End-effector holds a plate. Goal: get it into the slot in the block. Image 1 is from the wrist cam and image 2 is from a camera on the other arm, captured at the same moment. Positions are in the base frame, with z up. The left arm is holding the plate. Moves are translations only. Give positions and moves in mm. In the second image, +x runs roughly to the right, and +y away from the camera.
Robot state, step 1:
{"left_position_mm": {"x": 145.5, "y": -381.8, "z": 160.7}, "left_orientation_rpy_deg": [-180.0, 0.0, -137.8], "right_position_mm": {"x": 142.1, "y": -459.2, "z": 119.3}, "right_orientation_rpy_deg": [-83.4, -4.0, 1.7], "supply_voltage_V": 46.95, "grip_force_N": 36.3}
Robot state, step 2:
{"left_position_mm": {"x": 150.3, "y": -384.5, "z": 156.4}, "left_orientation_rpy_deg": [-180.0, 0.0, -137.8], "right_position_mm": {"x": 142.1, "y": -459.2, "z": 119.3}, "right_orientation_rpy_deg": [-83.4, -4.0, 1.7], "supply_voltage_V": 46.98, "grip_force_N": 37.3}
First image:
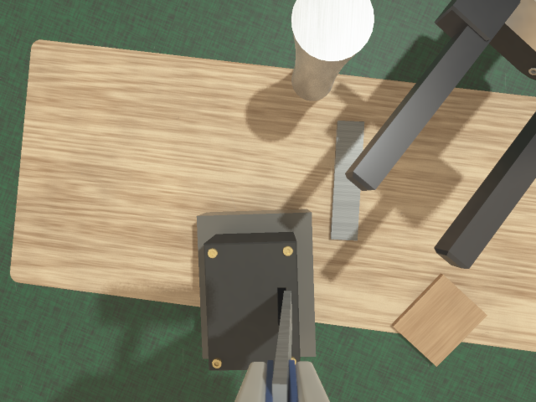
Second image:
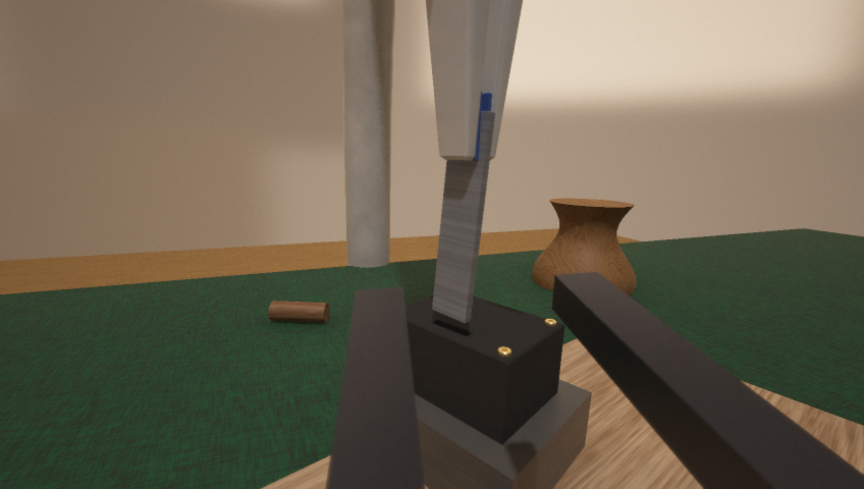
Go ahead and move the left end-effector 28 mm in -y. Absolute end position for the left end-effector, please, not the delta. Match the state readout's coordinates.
{"x": 150.3, "y": -412.5, "z": 156.4}
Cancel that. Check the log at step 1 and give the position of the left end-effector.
{"x": 145.5, "y": -381.8, "z": 160.7}
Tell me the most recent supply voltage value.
46.98 V
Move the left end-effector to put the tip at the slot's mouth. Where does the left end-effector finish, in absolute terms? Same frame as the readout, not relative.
{"x": 151.7, "y": -381.3, "z": 148.5}
